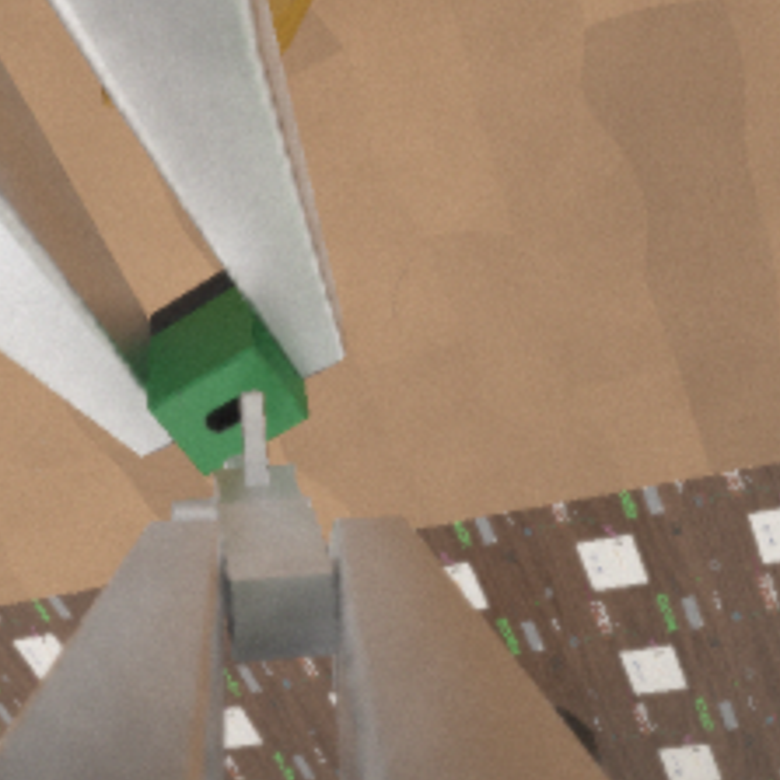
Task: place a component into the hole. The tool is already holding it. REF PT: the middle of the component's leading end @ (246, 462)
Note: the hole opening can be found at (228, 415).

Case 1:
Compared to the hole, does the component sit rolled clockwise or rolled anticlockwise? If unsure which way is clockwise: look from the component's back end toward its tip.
Clockwise

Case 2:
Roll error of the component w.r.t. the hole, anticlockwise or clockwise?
Clockwise

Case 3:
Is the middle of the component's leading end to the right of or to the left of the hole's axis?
Right

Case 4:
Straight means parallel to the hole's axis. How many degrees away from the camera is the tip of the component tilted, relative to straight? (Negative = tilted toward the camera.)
20°

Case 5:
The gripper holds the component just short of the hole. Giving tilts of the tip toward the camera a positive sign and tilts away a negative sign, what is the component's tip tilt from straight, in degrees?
-20°

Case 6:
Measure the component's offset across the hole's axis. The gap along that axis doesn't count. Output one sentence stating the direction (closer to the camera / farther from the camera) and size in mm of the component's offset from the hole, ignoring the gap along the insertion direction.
The component is 2.4 mm farther from the camera.

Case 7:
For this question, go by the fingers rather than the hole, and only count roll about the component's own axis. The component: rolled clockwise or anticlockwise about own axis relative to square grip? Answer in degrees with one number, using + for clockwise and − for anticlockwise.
-2

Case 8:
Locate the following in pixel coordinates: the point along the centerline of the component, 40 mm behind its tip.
(275, 578)

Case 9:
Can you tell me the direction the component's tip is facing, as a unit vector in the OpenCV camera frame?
[-0.05, -0.23, 0.97]

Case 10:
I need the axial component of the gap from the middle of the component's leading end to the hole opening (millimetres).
6.0 mm

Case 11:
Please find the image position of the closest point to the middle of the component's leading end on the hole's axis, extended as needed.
(230, 445)

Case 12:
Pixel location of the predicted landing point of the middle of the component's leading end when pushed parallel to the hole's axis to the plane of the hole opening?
(244, 432)

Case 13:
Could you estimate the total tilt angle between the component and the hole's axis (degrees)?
20°
